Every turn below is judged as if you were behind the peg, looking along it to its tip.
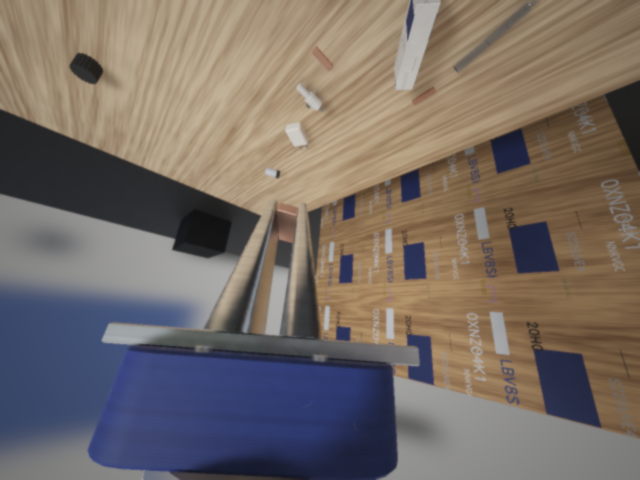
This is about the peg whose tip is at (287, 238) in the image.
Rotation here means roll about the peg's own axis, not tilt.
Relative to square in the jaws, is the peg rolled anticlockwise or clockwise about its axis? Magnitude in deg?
9° clockwise
